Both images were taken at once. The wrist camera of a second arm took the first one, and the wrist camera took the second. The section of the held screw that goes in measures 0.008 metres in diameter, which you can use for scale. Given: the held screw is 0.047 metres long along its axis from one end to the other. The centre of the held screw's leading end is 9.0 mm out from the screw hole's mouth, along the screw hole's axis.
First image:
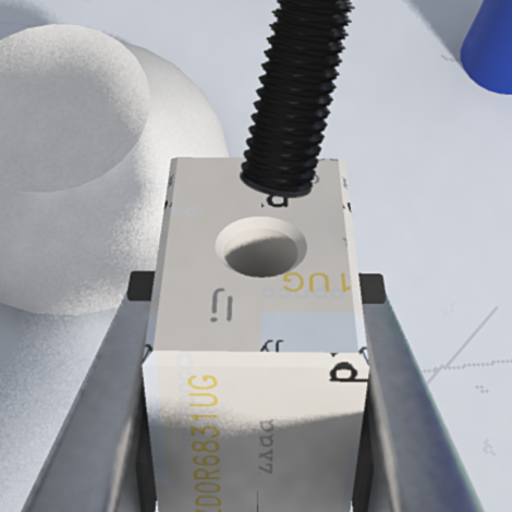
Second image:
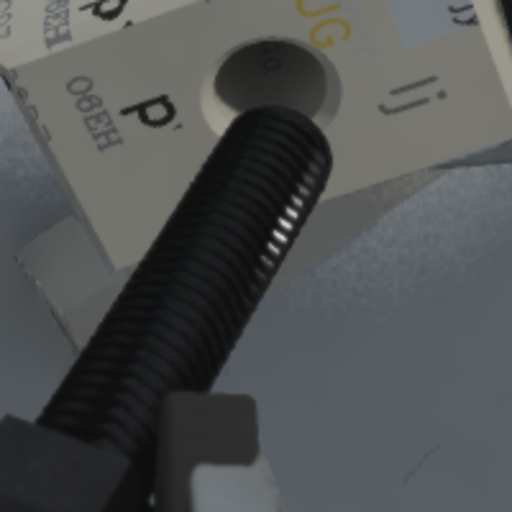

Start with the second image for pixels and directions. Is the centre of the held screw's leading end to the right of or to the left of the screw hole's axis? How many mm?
0 mm
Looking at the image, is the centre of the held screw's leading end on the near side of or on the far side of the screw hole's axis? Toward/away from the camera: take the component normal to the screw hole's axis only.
Near side
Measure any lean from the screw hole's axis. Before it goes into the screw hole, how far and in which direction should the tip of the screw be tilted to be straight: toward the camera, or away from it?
6° toward the camera
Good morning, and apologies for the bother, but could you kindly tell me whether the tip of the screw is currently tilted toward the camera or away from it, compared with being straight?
Away
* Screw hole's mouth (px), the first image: (261, 245)
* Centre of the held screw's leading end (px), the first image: (275, 184)
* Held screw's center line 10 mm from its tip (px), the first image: (295, 92)
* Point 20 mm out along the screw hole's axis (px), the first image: (263, 91)
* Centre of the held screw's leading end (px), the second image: (279, 151)
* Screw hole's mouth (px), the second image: (270, 95)
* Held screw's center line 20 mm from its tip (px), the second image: (180, 314)
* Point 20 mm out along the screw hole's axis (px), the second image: (288, 267)
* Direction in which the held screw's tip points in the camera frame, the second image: [0.40, -0.54, 0.74]
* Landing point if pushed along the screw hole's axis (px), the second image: (271, 79)
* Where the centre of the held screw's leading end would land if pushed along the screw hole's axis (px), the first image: (273, 249)
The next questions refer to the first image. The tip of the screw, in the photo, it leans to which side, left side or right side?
left
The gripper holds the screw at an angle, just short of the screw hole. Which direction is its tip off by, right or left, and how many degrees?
Left, 10 degrees
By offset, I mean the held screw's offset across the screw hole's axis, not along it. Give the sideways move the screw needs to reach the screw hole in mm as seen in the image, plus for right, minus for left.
-1 mm
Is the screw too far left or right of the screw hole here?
right
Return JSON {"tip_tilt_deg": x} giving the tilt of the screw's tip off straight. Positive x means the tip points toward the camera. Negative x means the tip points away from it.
{"tip_tilt_deg": 19}
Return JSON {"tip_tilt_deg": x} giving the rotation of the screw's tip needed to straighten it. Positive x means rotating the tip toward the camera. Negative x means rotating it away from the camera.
{"tip_tilt_deg": -19}
